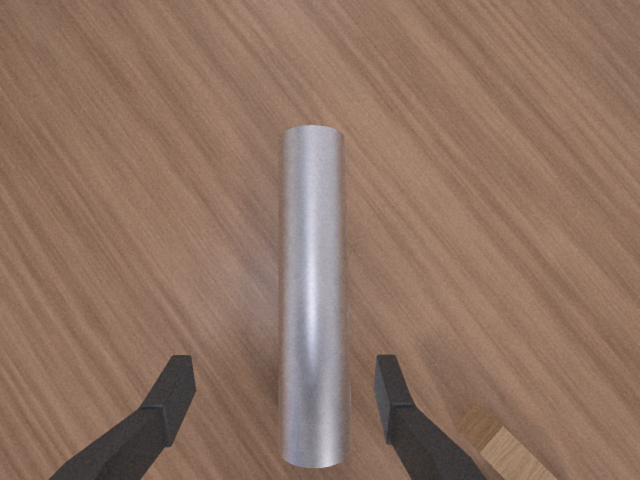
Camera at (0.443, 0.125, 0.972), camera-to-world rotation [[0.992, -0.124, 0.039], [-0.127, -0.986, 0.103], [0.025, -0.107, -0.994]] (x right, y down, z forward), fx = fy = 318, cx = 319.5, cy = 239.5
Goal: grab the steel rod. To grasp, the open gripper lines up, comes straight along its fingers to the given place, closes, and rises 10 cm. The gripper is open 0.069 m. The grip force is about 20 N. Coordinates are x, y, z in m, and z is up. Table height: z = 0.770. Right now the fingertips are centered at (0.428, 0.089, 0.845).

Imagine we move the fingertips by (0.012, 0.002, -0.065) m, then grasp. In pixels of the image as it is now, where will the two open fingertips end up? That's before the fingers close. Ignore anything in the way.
(256, 333) and (373, 333)

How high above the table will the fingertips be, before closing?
0.010 m

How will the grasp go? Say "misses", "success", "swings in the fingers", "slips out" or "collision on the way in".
swings in the fingers

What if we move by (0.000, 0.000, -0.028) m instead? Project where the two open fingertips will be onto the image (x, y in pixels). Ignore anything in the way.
(216, 355) and (363, 354)

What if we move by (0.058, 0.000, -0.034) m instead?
(337, 336) and (475, 335)

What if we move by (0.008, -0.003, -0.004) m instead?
(220, 375) and (393, 374)
